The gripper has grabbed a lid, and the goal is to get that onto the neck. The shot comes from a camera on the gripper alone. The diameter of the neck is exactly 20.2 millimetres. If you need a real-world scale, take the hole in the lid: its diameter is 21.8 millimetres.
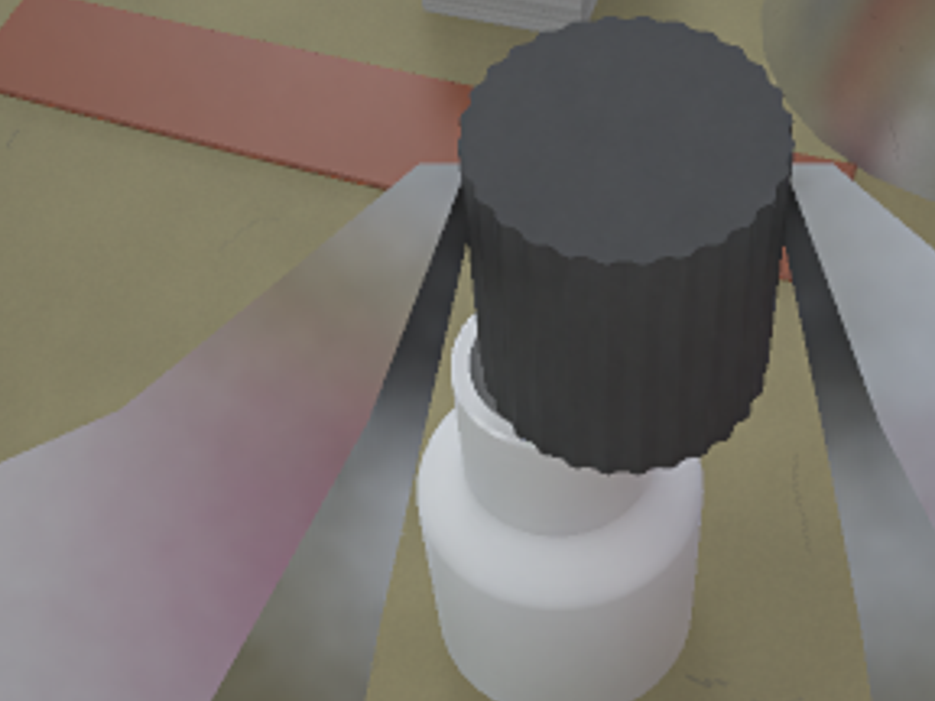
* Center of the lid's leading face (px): (624, 352)
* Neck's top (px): (554, 360)
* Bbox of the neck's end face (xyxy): [454, 282, 653, 444]
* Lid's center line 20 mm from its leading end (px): (625, 221)
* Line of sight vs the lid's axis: 35 degrees
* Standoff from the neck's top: 1 mm
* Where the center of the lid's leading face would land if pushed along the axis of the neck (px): (624, 359)
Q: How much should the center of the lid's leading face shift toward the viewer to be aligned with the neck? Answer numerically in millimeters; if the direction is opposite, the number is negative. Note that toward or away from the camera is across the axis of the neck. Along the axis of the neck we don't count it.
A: 0
